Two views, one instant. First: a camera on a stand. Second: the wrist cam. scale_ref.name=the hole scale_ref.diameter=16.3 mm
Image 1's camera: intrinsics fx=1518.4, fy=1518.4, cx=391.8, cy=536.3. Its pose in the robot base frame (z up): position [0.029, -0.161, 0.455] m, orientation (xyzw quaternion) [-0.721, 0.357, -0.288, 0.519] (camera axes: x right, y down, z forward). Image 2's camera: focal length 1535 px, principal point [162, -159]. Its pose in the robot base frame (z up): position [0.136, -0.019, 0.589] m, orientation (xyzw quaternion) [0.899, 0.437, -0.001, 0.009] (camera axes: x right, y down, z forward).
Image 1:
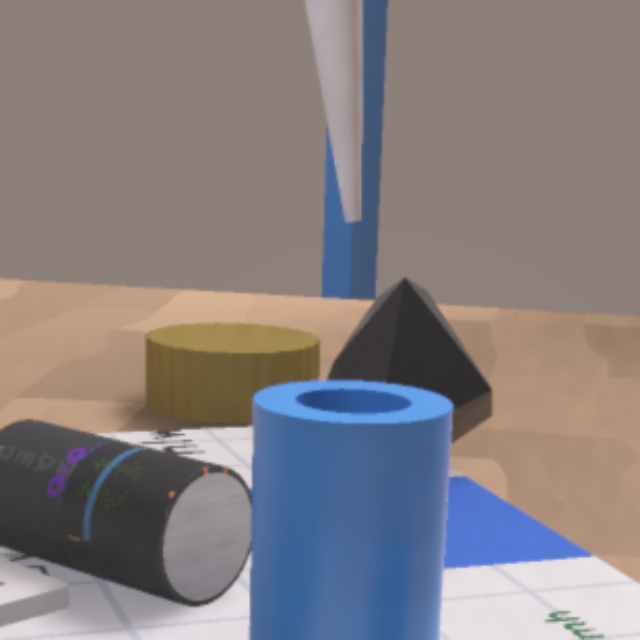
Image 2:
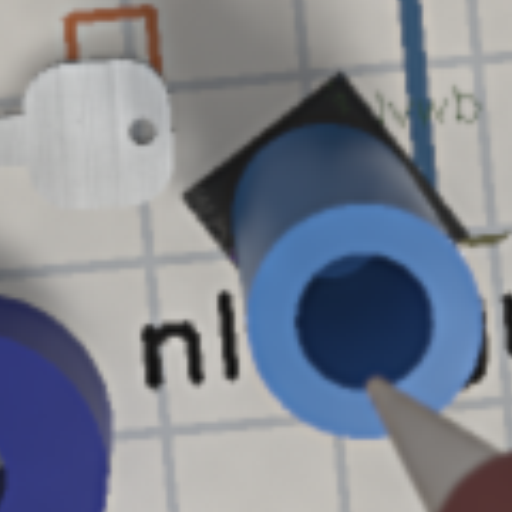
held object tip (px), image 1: [353, 221]
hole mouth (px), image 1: [353, 400]
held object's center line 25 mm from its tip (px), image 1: [336, 24]
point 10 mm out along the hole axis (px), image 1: [356, 329]
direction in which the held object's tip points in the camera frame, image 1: [0.08, 0.97, 0.21]
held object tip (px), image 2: [376, 388]
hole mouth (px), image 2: [364, 322]
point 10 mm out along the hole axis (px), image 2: [375, 351]
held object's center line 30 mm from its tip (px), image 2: [467, 487]
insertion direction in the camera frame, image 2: [0.01, -0.02, 1.00]
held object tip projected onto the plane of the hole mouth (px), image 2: [349, 309]
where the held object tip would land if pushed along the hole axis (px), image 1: [346, 403]
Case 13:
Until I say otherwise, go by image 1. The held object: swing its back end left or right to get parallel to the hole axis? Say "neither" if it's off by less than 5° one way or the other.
right
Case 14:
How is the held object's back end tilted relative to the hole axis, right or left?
left
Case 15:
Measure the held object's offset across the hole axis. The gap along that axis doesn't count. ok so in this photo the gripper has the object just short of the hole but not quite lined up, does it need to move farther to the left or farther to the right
farther to the right
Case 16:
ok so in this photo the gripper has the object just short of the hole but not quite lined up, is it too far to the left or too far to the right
too far to the left
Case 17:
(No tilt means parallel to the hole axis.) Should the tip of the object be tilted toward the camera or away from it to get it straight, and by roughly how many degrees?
Away from the camera, 5°
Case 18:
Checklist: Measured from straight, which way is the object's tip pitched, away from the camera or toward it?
The tip is pitched 5° toward the camera.
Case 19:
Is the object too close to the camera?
Yes.
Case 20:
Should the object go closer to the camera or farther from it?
Farther
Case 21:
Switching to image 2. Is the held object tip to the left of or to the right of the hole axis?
left
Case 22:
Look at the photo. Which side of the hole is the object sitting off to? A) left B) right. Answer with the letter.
A
